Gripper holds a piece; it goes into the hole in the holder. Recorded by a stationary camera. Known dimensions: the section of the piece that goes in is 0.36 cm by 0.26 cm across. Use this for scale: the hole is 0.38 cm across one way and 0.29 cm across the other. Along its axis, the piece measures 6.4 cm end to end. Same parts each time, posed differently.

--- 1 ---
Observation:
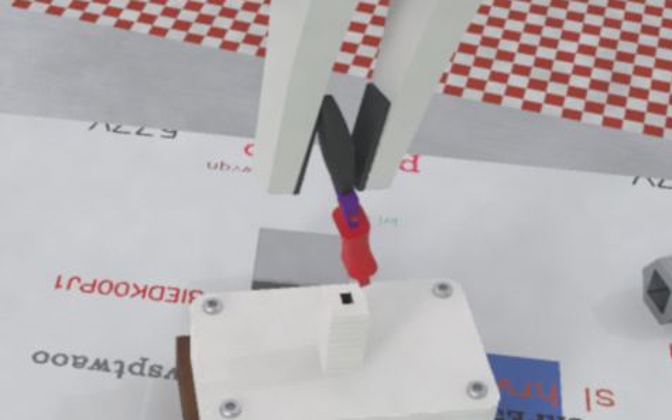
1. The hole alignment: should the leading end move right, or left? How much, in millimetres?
left, 3.2 mm

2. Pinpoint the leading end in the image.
(363,280)

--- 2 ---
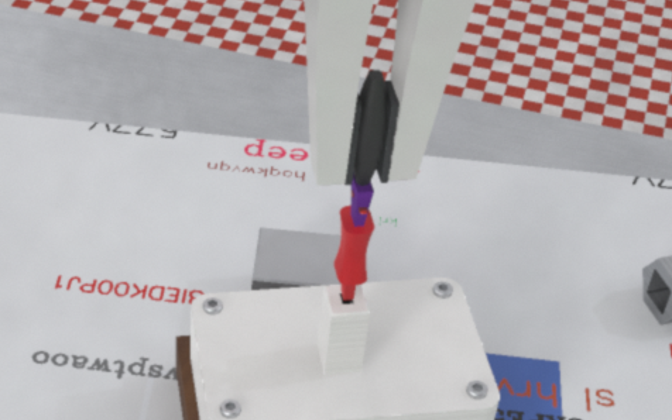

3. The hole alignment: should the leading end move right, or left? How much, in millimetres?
0.0 mm

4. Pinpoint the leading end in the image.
(347,294)

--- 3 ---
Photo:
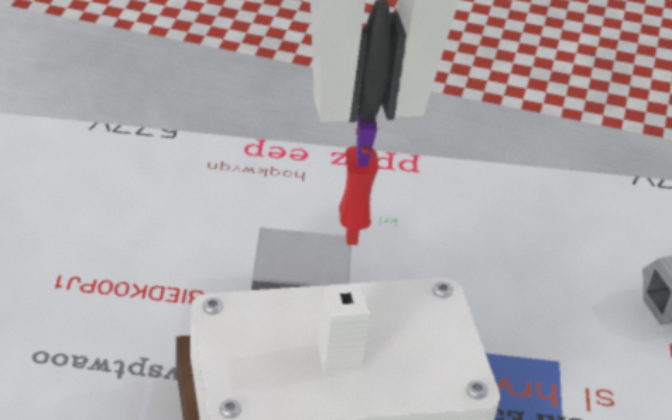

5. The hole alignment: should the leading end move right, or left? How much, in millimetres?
right, 0.6 mm

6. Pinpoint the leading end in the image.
(351,240)

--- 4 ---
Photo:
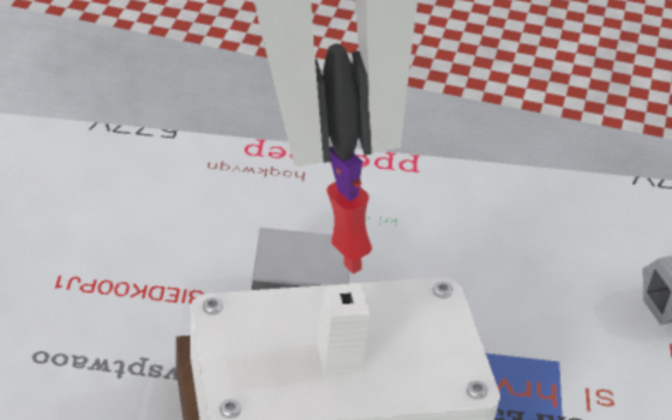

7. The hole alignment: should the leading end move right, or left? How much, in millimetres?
left, 0.6 mm

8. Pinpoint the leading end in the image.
(353,267)

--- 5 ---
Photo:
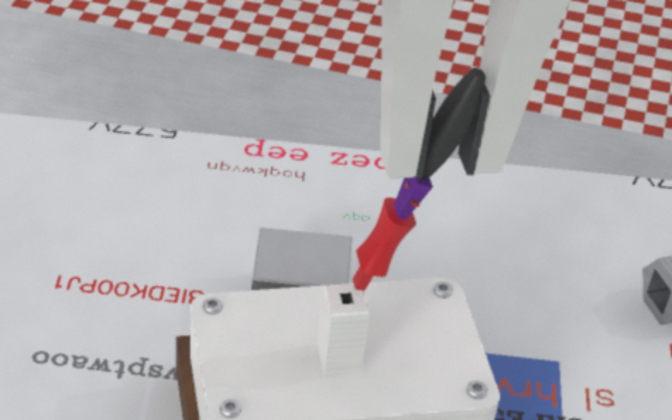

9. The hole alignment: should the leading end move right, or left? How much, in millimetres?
left, 2.3 mm

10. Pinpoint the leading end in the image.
(358,285)

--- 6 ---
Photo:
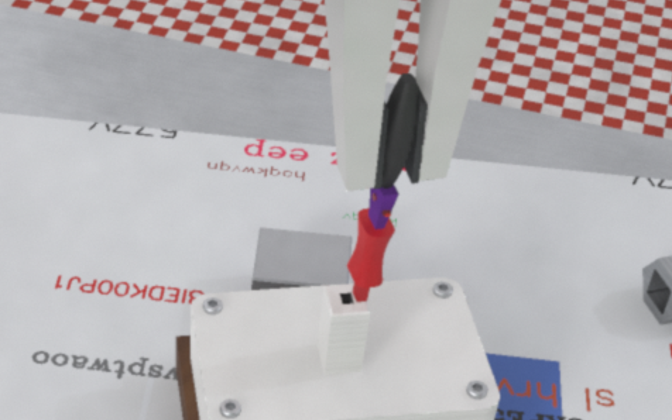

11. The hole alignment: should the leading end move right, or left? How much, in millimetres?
left, 2.9 mm

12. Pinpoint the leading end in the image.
(359,296)
